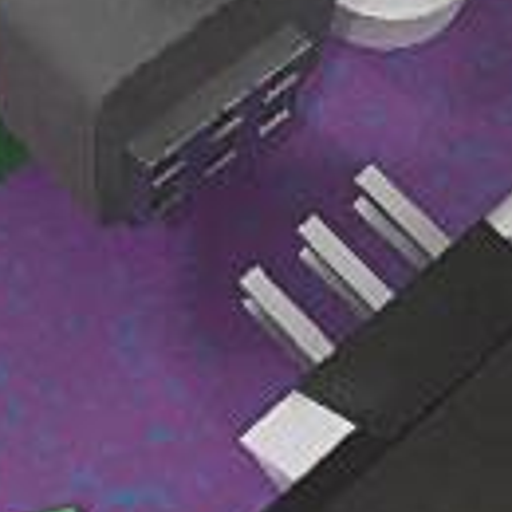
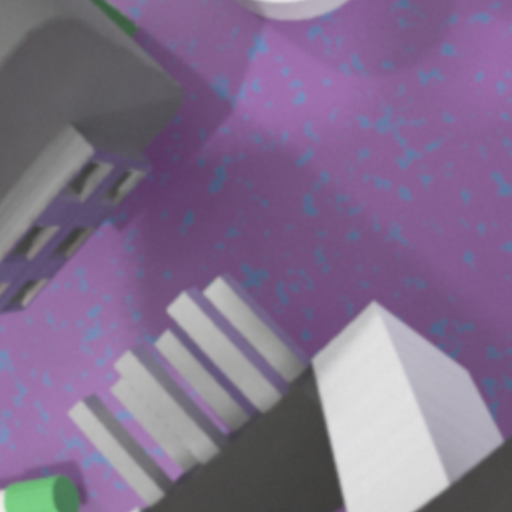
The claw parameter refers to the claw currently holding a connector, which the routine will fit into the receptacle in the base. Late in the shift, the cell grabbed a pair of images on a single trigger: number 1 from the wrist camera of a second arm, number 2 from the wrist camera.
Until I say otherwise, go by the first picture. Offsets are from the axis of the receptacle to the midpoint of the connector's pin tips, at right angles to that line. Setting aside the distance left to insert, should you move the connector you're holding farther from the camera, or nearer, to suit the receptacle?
Nearer

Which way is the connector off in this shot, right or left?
It's off to the left.
